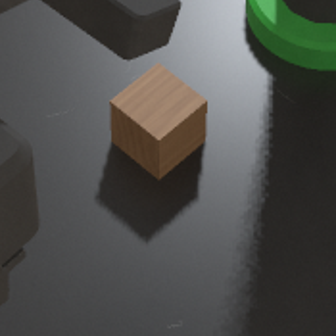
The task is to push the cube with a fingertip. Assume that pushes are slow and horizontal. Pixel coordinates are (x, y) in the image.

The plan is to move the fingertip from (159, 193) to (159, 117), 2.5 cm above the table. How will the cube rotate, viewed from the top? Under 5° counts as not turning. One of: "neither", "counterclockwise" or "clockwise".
neither
